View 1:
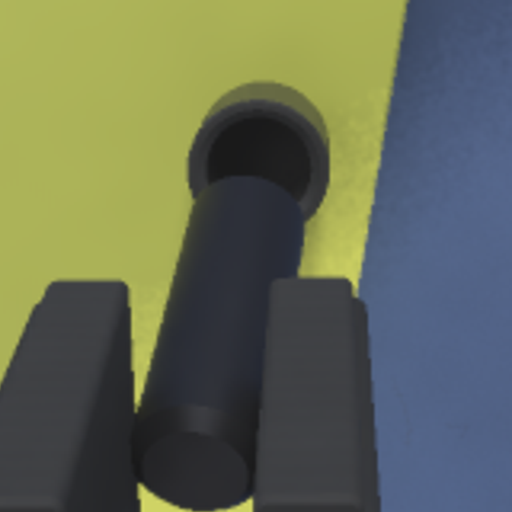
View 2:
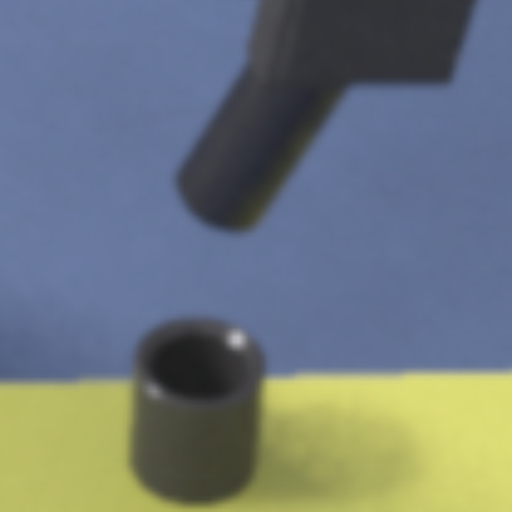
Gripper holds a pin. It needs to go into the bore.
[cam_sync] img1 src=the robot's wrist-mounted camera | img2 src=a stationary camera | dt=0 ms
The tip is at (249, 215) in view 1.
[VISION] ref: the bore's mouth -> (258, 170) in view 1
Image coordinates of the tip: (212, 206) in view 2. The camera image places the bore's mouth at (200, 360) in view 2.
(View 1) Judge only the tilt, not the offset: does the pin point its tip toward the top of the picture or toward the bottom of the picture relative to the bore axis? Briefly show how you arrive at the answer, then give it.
Tip at (249, 215)
30 mm back along its center line: (211, 393)
If it were straight, that would be at (234, 281)
The difference has a component of 120.0 px toward the bottom of the picture
At about 10.05 px/mm, that's 120.0 / 10.05 = 11.9 mm
Its back end leans asin(11.9 / 30) = 23° that way, so its tip points toward the top of the picture
=> Up
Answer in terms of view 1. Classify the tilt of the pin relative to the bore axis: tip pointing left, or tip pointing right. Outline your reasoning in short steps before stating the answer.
Tip at (249, 215)
30 mm back along its center line: (211, 393)
If it were straight, that would be at (234, 281)
The difference has a component of 24.9 px left
At about 10.27 px/mm, that's 24.9 / 10.27 = 2.4 mm
Its back end leans asin(2.4 / 30) = 5° that way, so its tip points right
=> Right
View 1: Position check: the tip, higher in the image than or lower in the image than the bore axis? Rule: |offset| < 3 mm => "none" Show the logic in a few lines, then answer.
Tip at (249, 215), bore at (258, 170)
Gap along the axis ≈ 28.0 mm
Pushed straight in, it lands at (259, 171)
Its miss has a component of 0.5 px toward the bottom of the picture
Scale that way ≈ 7.45 px/mm
Offset = 0.5 / 7.45 = 0.1 mm
=> none
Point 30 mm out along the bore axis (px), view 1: (247, 218)
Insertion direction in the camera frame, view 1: [0.02, -0.09, 1.00]
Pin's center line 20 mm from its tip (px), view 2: (282, 99)
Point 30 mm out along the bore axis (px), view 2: (213, 195)
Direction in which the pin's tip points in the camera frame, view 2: [-0.43, 0.77, 0.47]
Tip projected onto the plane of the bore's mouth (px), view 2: (200, 359)
